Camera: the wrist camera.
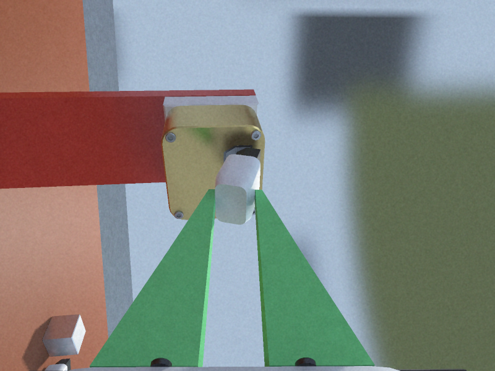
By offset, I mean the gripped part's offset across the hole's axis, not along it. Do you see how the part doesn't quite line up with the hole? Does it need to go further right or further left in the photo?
It needs to go further left.
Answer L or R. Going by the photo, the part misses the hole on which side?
R
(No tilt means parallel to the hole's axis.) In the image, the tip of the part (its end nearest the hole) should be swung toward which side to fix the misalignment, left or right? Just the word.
left
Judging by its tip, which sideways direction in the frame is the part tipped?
Right
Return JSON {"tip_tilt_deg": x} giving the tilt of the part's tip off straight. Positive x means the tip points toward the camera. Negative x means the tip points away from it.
{"tip_tilt_deg": -4.0}
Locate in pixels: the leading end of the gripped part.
(248, 165)
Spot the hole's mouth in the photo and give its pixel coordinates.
(237, 165)
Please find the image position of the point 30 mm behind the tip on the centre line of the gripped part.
(235, 195)
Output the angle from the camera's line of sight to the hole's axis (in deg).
30.3°
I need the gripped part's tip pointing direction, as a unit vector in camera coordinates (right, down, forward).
[0.22, -0.53, 0.82]
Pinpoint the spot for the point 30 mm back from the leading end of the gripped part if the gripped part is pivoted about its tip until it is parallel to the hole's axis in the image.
(255, 196)
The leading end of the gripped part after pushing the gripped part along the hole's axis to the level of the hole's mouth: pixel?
(247, 161)
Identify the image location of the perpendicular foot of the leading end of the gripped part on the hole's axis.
(238, 168)
